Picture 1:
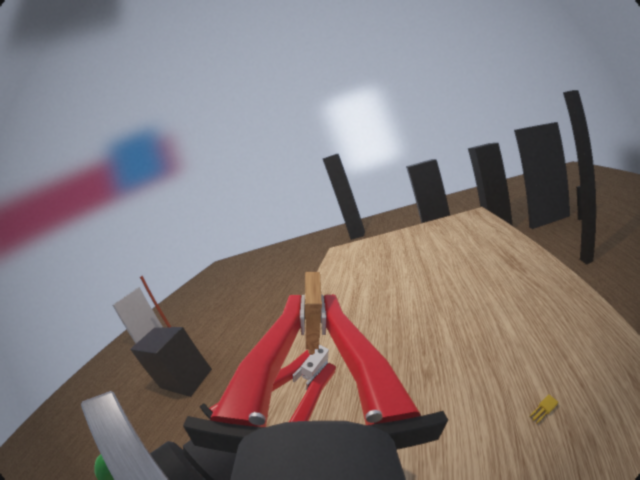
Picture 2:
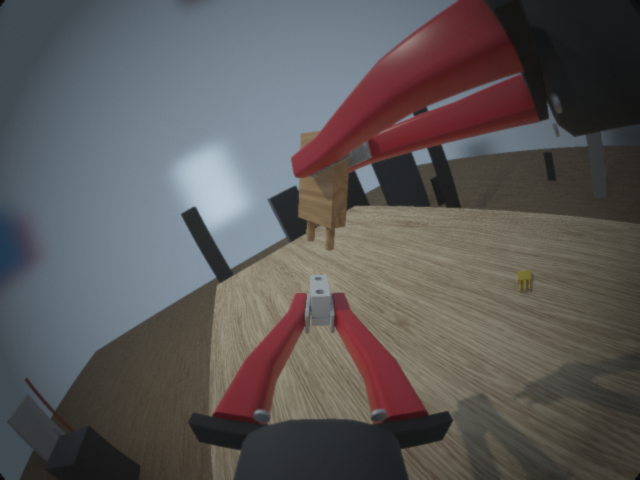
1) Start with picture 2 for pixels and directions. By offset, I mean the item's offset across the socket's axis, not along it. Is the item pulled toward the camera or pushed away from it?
pulled
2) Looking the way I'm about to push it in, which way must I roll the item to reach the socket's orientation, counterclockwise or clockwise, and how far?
Clockwise, 33°.
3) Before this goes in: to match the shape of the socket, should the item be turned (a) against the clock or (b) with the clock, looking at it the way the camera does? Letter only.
b
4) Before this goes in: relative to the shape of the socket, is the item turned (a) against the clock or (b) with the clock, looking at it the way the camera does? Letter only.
a
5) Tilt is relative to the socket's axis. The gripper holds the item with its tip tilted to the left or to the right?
The tip is tilted to the left.
